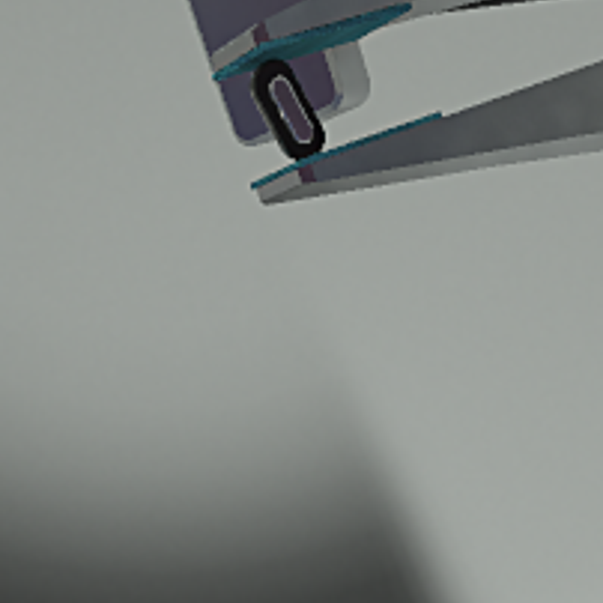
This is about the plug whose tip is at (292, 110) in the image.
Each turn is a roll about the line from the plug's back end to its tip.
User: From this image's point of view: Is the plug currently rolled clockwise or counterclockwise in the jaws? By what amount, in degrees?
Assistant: 12 degrees counterclockwise
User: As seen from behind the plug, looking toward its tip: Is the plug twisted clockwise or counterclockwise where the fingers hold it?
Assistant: clockwise
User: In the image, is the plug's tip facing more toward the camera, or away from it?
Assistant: toward
